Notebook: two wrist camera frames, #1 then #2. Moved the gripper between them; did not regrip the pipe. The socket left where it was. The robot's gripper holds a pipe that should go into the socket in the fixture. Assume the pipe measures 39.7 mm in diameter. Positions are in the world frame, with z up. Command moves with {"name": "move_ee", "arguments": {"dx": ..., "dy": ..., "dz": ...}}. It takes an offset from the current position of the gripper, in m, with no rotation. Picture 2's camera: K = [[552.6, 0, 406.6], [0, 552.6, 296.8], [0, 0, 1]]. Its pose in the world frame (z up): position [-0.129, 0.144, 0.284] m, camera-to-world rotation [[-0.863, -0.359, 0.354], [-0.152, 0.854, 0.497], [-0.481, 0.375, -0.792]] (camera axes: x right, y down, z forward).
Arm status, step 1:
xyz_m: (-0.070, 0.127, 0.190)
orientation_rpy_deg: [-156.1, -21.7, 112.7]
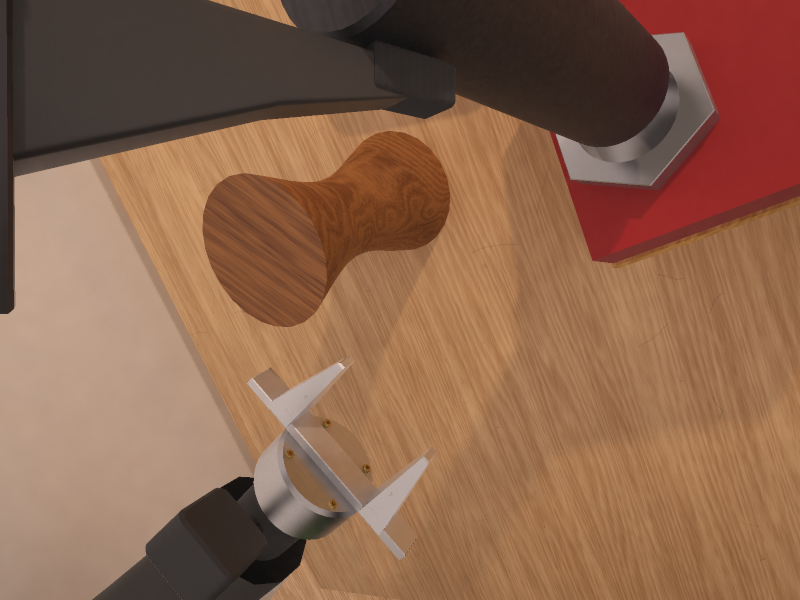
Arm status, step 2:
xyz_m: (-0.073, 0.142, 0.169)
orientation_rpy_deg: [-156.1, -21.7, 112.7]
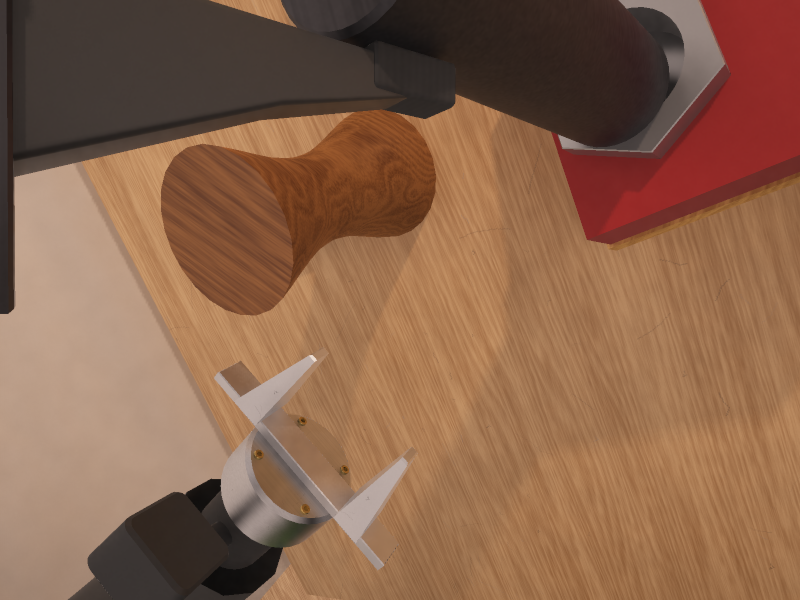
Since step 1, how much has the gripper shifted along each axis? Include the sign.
(-0.003, 0.015, -0.021)
